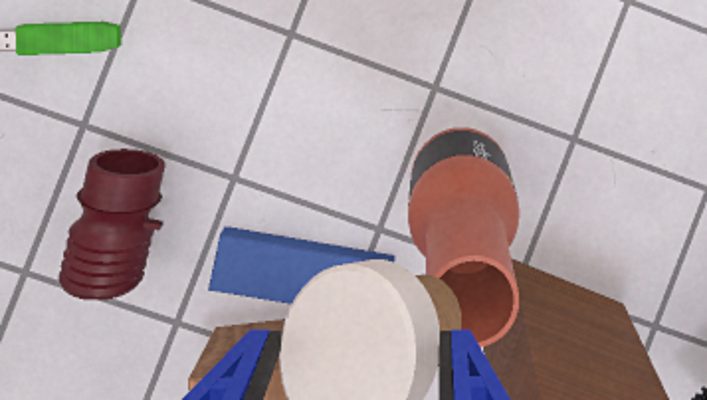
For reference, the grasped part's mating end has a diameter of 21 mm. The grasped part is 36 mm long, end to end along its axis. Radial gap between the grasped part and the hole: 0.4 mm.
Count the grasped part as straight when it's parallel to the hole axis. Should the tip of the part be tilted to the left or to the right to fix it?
The tip should be tilted to the left.
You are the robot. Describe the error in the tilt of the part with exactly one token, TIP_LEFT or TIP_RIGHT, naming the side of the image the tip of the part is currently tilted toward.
TIP_RIGHT
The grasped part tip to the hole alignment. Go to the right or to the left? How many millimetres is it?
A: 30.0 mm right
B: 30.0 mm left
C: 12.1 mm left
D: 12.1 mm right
D
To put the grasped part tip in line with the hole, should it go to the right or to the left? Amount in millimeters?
right, 12.1 mm
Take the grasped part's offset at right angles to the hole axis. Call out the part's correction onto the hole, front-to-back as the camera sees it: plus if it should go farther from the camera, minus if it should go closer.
+7.1 mm
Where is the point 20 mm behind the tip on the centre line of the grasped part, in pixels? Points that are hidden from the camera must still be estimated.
(382, 336)
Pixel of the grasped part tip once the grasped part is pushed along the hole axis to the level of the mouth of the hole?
(424, 278)
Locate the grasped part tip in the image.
(423, 320)
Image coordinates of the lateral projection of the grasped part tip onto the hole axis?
(476, 346)
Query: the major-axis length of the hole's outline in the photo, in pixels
84 px
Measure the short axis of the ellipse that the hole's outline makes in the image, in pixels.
80 px
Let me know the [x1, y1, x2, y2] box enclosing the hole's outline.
[430, 260, 513, 343]
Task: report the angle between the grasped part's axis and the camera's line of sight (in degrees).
26 degrees
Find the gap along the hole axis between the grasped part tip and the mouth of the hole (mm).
18.4 mm
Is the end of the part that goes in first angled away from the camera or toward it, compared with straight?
away
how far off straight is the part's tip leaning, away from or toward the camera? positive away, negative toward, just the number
+24°
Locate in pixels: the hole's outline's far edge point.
(473, 343)
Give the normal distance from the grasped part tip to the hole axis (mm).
14.0 mm
